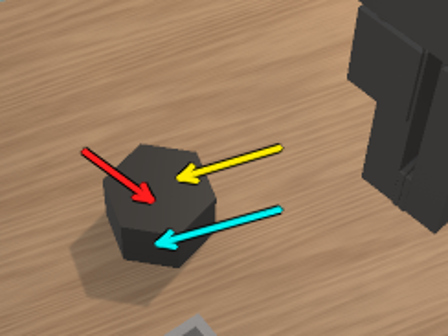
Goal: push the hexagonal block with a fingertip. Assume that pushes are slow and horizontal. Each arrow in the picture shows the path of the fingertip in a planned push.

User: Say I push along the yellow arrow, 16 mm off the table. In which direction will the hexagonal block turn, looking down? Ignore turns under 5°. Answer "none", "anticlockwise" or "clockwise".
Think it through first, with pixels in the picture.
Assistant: The push goes from [279, 147] to [180, 177].
In the picture, it goes mostly left.
The center of mass is at [159, 206].
The push's line passes above the center of mass.
Pushing left, above the center of mass, turns it counterclockwise.
Answer: anticlockwise
